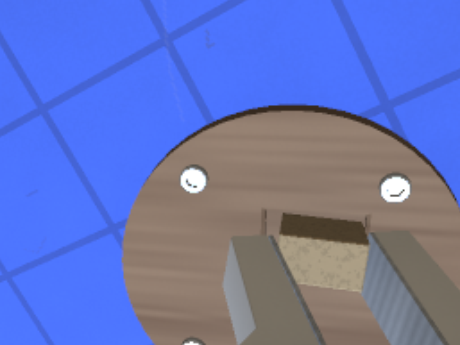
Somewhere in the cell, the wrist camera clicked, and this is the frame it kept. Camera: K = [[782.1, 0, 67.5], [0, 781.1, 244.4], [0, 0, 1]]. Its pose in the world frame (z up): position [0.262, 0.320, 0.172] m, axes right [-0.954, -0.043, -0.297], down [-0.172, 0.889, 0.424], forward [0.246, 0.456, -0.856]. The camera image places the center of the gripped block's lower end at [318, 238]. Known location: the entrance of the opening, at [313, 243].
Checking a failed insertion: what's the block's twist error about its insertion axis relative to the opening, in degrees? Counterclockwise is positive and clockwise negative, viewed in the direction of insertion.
-3.9°

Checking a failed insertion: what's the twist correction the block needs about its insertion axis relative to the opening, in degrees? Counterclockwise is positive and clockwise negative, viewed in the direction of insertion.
3.9°

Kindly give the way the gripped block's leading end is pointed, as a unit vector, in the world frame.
[-0.01, 0.23, -0.97]

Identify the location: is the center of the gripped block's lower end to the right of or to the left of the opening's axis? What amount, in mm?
Right, 1.1 mm

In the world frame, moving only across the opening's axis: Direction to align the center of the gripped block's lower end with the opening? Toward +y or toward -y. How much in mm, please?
+y, 5.1 mm

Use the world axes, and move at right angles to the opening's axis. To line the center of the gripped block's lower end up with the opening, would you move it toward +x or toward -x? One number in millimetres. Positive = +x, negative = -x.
0.5

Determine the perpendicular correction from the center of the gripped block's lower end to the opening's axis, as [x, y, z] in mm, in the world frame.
[0.5, 5.1, 0.0]

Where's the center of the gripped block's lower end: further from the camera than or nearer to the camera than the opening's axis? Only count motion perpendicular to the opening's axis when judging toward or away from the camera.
Nearer

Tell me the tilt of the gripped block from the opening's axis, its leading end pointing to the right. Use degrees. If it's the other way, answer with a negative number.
-1.3

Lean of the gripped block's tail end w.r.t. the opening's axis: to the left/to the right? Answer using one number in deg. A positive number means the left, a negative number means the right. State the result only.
-1.3

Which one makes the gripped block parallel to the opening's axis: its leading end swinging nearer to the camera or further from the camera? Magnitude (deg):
Nearer, 13.1 degrees

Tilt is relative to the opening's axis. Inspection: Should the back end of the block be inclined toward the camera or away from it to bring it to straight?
The back end should be inclined 13.1° away from the camera.
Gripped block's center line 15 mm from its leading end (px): [319, 253]
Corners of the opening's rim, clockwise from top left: [265, 211], [366, 216], [360, 275], [263, 268]
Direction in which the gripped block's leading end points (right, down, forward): [0.28, -0.21, 0.94]
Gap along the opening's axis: 8.0 mm
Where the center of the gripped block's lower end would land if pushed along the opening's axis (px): [319, 223]
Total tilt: 13.2 degrees
